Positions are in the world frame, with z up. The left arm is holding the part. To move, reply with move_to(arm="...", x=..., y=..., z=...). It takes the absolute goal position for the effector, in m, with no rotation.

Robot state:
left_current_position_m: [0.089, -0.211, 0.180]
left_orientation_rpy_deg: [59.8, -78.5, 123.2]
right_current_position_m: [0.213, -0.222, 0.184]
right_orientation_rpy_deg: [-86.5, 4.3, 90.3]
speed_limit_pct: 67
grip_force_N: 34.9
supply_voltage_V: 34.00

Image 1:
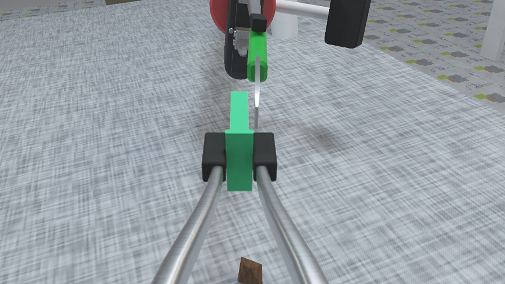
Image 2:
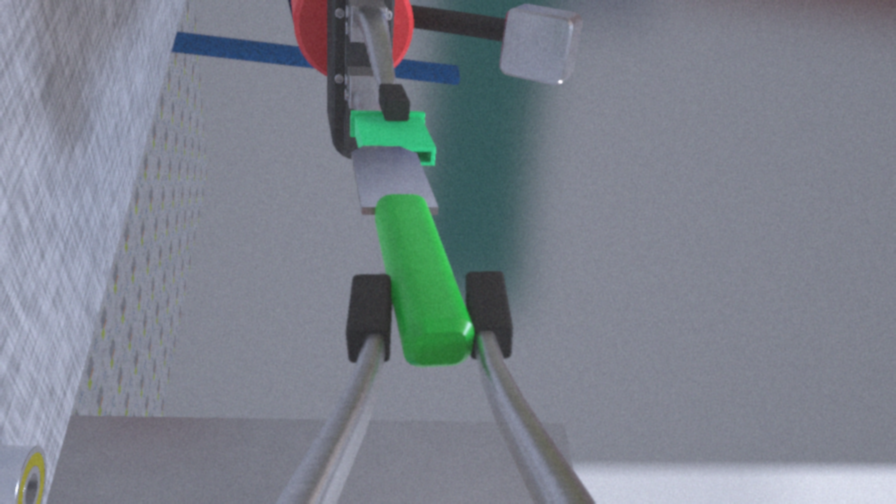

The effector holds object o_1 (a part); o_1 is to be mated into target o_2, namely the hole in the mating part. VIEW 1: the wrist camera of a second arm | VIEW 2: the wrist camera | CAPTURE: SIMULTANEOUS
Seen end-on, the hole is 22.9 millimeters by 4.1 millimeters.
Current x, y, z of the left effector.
[0.089, -0.211, 0.180]
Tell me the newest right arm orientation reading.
[-86.5, 4.3, 90.3]
